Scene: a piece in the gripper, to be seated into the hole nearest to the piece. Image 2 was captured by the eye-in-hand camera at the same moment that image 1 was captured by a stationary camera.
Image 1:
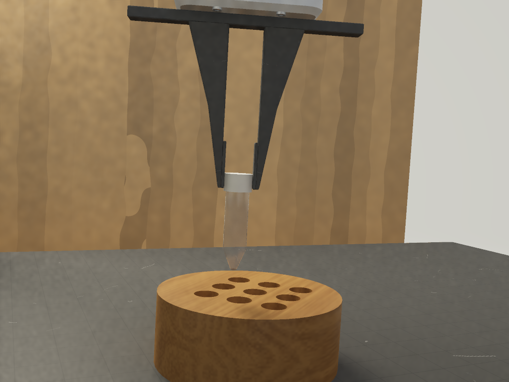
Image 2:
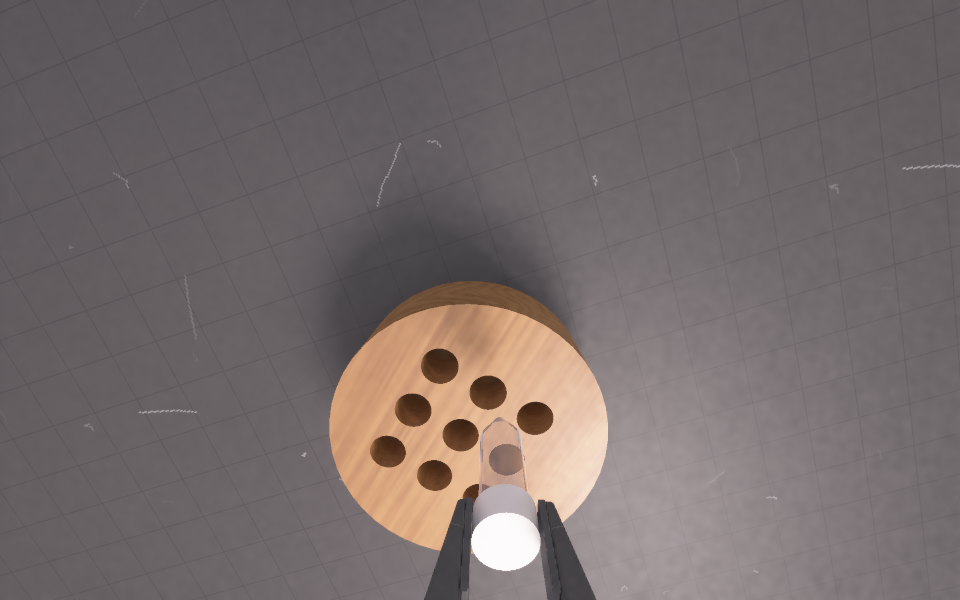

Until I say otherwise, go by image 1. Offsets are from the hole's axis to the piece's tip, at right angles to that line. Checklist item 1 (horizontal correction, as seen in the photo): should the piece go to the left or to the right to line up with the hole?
Right
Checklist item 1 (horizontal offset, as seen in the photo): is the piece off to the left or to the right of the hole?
Left
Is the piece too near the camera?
No
